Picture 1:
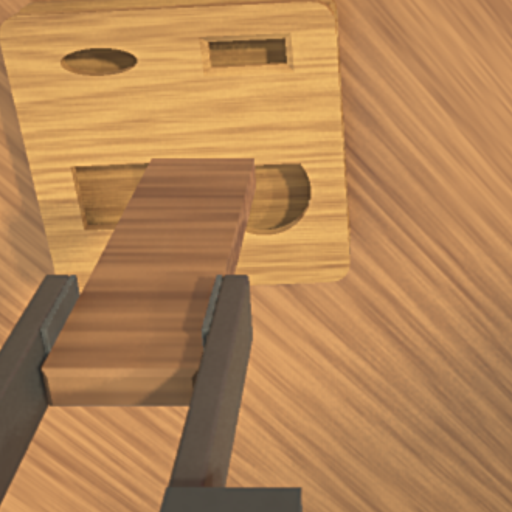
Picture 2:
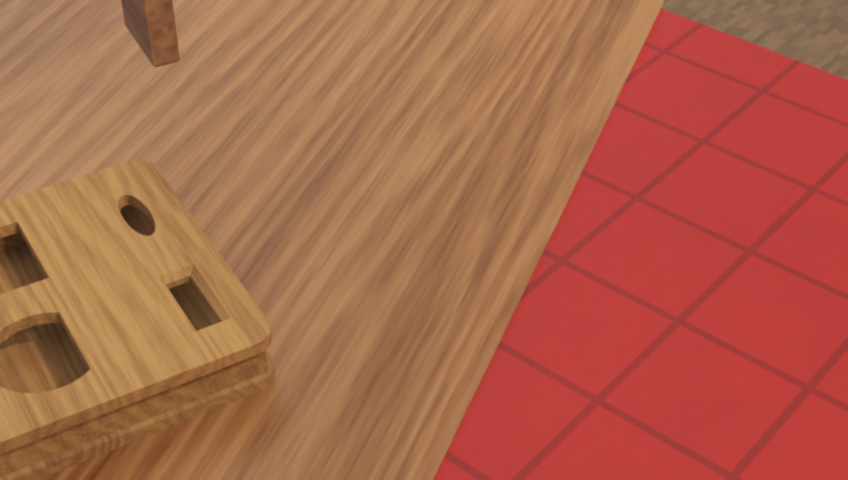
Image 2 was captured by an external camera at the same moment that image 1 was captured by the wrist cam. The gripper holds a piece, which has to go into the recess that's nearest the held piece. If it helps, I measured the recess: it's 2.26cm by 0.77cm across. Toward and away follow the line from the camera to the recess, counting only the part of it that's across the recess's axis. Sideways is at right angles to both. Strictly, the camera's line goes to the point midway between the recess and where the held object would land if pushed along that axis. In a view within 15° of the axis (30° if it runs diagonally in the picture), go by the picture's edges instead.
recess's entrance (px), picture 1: x=247, y=55
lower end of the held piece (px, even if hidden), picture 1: x=204, y=171
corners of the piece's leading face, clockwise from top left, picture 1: x=157, y=160, x=250, y=160, x=252, y=181, x=159, y=181
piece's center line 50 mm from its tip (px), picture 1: x=159, y=292
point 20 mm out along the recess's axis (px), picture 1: x=238, y=76
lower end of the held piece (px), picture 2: x=152, y=45
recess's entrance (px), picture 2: x=192, y=297
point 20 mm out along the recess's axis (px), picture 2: x=184, y=242
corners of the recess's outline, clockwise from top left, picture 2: x=164, y=279, x=189, y=270, x=221, y=316, x=195, y=325
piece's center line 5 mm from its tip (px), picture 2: x=149, y=27
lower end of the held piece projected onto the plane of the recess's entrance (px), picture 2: x=188, y=298
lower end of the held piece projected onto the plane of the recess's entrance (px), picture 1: x=247, y=58
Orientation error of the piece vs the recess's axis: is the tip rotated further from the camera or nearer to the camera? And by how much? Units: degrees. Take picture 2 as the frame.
0°
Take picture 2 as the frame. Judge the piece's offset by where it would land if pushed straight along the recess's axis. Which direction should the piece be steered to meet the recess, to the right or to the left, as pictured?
It should be steered to the right.
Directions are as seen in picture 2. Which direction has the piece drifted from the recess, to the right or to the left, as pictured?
It has drifted to the left.
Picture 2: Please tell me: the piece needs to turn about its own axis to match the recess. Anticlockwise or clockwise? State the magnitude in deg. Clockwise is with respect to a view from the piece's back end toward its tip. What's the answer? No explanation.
anticlockwise, 3°
